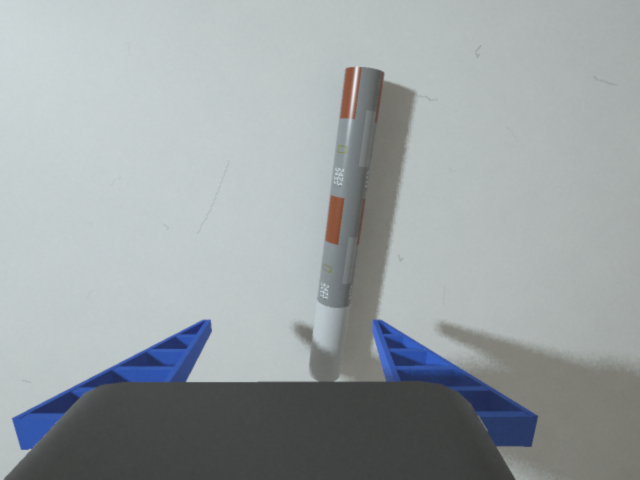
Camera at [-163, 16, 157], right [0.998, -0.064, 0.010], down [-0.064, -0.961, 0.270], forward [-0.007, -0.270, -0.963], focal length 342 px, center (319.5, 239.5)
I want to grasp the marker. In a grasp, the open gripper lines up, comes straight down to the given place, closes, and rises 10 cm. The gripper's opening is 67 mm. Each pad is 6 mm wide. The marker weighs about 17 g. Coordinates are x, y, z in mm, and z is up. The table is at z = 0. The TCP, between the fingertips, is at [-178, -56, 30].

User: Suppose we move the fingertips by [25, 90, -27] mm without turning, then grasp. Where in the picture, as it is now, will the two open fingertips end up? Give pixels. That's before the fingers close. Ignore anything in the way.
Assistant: [256, 98] and [415, 99]

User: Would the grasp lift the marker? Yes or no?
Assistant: Yes

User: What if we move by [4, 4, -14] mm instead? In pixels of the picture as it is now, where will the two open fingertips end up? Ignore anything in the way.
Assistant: [229, 301] and [377, 301]

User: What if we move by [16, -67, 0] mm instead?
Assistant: [266, 451] and [409, 450]

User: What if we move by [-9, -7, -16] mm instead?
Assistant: [204, 322] and [347, 322]
